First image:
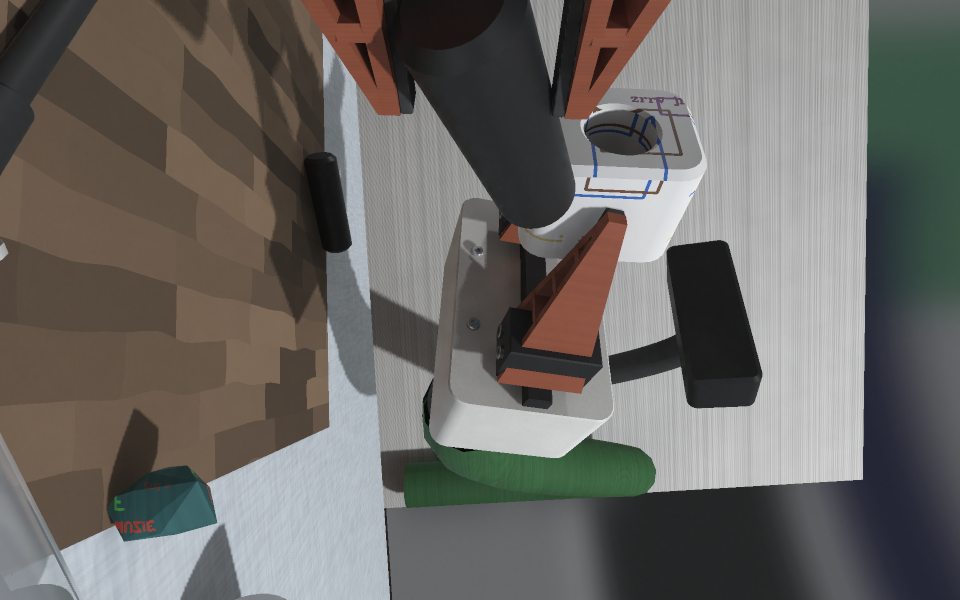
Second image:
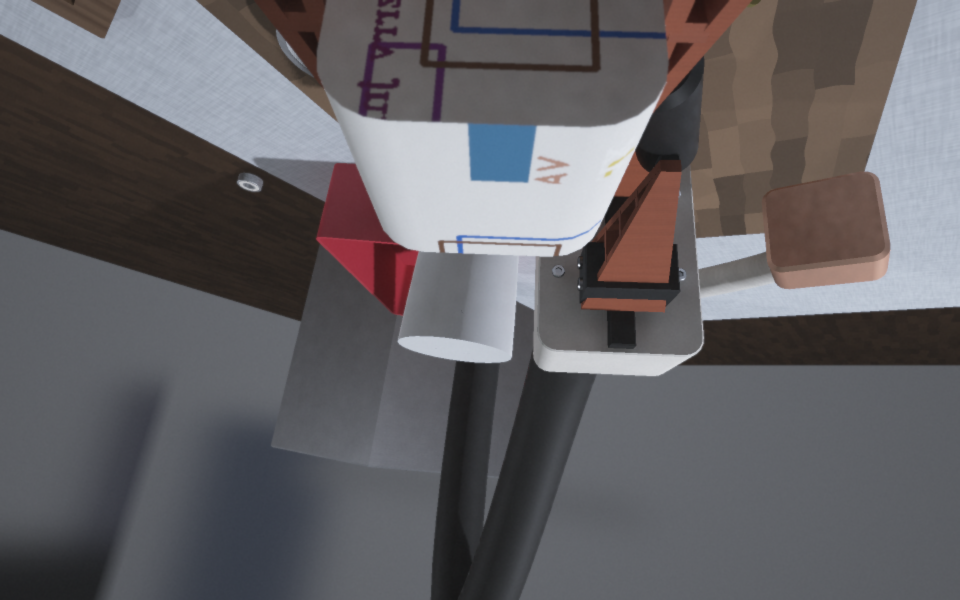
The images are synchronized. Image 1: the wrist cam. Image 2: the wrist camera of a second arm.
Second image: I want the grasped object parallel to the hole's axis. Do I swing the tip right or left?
Right

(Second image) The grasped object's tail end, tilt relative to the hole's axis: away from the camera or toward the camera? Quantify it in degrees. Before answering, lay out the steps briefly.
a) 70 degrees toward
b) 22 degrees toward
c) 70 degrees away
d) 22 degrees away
Tip at [656, 65]
50 mm back along its center line: [666, 143]
If it were straight, that would be at [600, 197]
The difference has a component of 55.1 px away from the camera
At about 2.97 px/mm, that's 55.1 / 2.97 = 18.6 mm
Its tail end leans asin(18.6 / 50) = 22° that way, so its tip points toward the camera
=> d

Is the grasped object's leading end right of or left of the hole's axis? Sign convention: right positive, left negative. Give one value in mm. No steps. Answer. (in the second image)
+23.8

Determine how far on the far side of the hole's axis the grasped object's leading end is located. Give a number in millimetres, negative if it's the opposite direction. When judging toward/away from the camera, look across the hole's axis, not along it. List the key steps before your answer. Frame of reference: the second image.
The second image: tip at [656, 65], hole at [499, 148]
The first image: tip at [536, 194], hole at [621, 128]
Let g be the gap along the axis, d the offset away from the second image's camera, and s the offset to the right in the second image
s ≈ 23.8 mm
In the second image it looks -16.7 mm out along the axis: 0.58 g - 0.79 d + 0.18 s = -16.7
In the first image it looks -13.2 mm across the axis (right is positive): -0.86 d + 0.51 s = -13.2
Solving: g = 4.0 mm, d = 29.5 mm
=> +29.5

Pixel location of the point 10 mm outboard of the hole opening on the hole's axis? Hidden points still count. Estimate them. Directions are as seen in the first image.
[632, 93]

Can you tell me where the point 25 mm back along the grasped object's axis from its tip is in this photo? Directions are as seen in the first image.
[510, 134]

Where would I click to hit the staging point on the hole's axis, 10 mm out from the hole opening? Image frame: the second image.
[498, 180]

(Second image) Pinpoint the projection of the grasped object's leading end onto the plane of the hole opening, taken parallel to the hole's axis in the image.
[663, 48]

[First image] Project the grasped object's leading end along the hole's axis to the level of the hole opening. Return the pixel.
[534, 208]

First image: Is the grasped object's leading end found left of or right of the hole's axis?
Left

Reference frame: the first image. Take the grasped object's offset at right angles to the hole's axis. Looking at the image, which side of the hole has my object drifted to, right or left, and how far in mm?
Left, 15.5 mm
